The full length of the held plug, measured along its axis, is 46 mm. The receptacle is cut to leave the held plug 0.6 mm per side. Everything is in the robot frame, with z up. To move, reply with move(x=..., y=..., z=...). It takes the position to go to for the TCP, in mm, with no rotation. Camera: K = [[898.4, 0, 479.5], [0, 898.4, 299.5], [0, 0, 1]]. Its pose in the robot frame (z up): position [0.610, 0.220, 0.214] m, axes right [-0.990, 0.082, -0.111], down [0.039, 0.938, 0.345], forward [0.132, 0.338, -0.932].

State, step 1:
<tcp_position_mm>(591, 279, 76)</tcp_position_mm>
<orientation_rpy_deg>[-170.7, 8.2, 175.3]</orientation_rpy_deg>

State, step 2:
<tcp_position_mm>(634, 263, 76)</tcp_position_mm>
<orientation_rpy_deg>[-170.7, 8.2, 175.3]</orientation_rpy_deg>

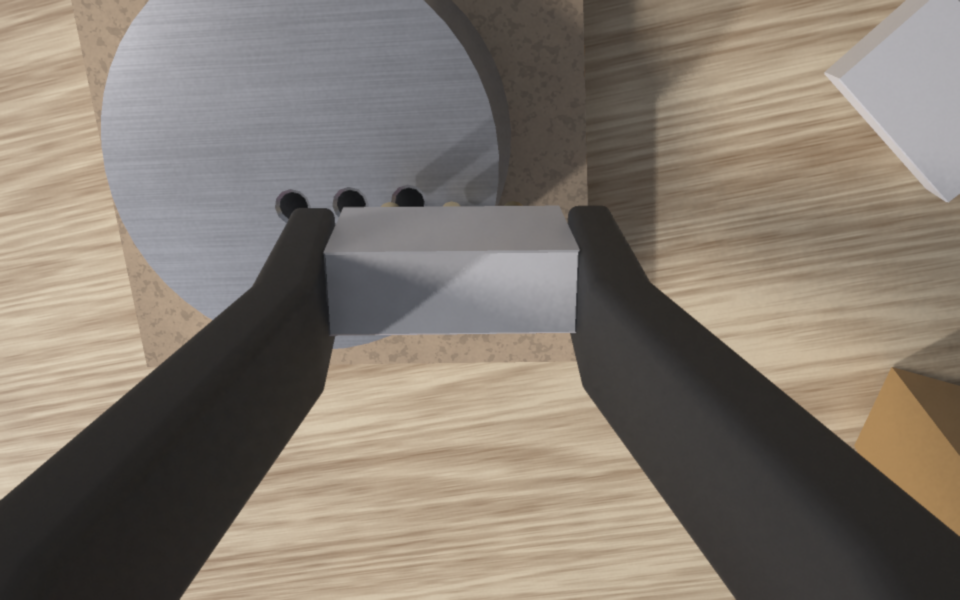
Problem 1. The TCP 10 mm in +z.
move(x=634, y=263, z=86)
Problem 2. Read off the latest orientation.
[-170.7, 8.2, 175.3]
